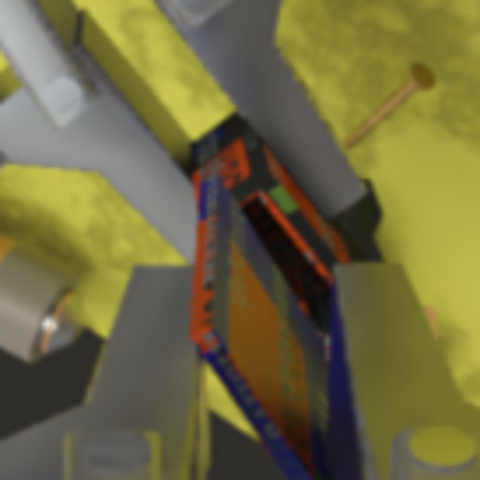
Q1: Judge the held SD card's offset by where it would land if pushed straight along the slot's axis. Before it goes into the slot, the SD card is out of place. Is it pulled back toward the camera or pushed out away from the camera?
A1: Pulled back

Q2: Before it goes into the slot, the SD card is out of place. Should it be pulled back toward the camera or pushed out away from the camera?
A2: Pushed out

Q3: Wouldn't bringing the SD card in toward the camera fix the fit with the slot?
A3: No

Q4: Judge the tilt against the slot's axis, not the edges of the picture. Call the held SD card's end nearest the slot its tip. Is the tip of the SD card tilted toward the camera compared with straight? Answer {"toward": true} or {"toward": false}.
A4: {"toward": true}

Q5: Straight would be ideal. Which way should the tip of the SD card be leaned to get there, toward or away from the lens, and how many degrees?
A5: Away from the lens, 3°

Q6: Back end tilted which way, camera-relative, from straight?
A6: Away from the camera.

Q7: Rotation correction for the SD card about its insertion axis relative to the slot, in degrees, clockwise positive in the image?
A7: -7

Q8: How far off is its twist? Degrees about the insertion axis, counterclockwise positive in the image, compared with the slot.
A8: -7

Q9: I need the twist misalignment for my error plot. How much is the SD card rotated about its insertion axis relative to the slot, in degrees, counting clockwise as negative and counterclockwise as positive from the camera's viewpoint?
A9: -7°

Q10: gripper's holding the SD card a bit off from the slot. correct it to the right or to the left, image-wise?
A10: to the right

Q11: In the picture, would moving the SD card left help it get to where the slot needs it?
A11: No

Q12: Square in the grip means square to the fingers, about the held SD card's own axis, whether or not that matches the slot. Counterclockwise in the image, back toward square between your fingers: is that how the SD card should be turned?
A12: No

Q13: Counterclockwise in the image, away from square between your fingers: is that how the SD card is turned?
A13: Yes

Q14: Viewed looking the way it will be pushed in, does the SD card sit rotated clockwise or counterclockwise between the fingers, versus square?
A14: counterclockwise

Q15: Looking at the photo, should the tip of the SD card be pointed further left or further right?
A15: It should be pointed further left.

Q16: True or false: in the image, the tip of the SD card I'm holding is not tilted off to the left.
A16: True
